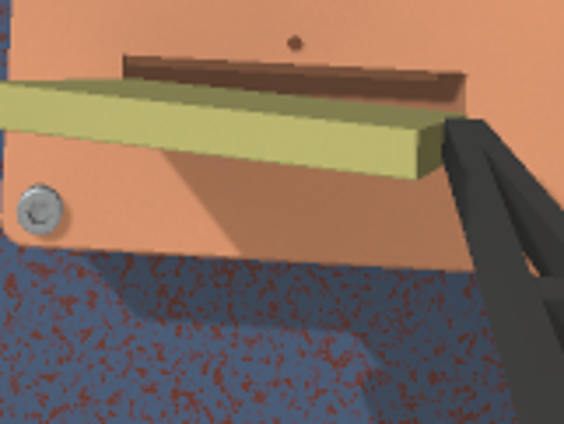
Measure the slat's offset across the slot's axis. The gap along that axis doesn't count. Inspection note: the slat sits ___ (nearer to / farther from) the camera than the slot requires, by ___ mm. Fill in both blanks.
Farther from, 1.1 mm

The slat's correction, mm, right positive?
1.3 mm

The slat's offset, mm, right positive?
-1.3 mm

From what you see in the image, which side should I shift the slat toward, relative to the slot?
The right

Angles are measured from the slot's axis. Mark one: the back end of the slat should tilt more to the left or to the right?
right

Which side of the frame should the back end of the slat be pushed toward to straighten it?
Right

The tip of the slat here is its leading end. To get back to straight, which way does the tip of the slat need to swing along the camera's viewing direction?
Toward the camera
